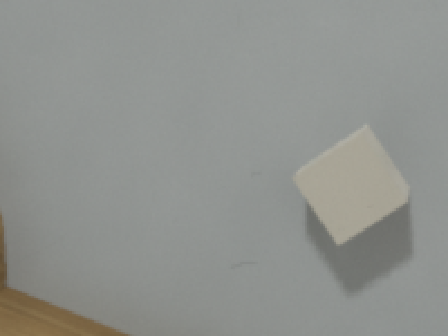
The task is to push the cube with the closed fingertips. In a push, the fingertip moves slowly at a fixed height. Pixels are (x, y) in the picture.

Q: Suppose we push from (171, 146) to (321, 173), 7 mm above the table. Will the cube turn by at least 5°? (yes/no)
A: no
